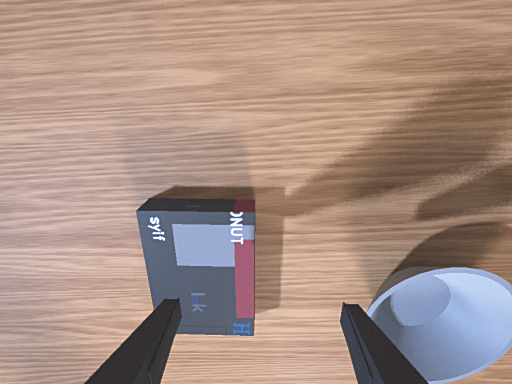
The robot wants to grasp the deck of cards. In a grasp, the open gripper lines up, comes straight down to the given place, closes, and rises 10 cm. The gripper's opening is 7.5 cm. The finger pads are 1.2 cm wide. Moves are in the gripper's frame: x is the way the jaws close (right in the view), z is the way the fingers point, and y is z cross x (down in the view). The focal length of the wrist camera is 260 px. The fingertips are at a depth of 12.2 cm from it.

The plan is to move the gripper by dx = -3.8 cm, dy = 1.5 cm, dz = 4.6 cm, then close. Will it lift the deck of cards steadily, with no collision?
Yes

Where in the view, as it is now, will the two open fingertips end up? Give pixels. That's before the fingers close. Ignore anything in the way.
(146, 269) and (259, 272)

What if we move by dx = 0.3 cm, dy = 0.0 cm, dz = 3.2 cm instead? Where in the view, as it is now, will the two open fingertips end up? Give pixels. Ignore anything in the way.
(202, 265) and (331, 268)

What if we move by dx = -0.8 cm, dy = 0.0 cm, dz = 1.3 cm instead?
(172, 287) and (318, 291)

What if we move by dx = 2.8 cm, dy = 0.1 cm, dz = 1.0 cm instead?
(242, 294) and (392, 298)

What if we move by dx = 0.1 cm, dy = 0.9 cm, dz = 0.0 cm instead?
(184, 322) and (340, 326)
